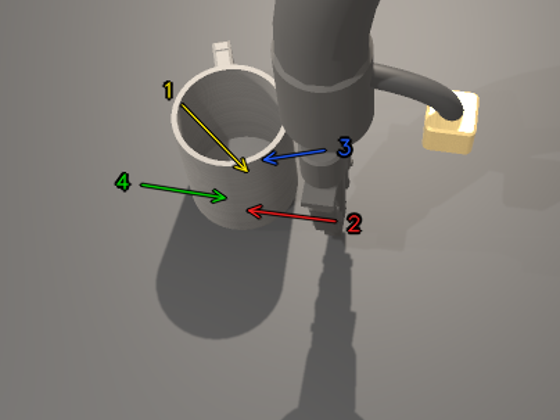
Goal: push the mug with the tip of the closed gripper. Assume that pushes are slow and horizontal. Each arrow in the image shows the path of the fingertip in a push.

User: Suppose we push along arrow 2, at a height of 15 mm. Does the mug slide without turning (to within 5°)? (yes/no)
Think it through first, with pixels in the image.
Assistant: The push goes from (335, 221) to (249, 210).
In the image, it goes mostly left.
The center of mass is at (237, 146). Projected to the push's height, it's at (241, 163).
The push's line passes below the center of mass.
Pushing left, below the center of mass, turns it clockwise.
Answer: no
